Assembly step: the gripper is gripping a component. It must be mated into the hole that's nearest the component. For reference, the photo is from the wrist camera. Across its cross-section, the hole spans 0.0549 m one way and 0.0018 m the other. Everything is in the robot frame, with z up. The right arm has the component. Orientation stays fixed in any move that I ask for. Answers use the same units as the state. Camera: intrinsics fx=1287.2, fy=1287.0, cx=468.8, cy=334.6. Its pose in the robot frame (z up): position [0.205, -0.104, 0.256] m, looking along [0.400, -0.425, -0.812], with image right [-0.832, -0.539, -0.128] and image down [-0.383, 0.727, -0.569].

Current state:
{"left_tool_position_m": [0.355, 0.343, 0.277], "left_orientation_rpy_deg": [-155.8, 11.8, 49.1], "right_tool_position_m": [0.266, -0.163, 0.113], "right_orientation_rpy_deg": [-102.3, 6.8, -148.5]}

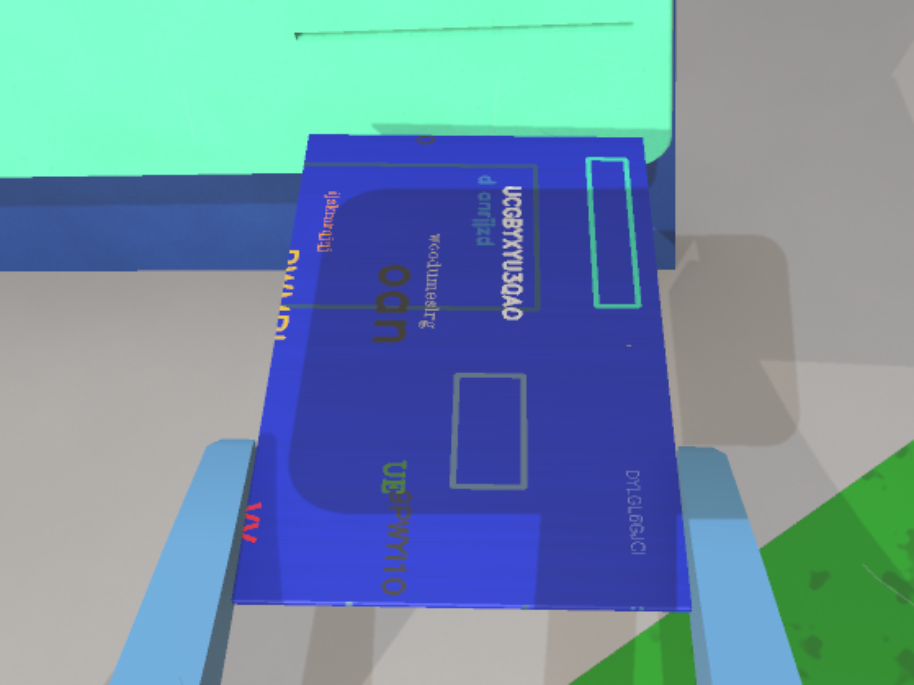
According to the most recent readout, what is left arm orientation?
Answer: [-155.8, 11.8, 49.1]

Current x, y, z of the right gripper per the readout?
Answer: [0.266, -0.163, 0.113]

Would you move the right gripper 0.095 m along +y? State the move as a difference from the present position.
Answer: [0.000, 0.095, 0.000]
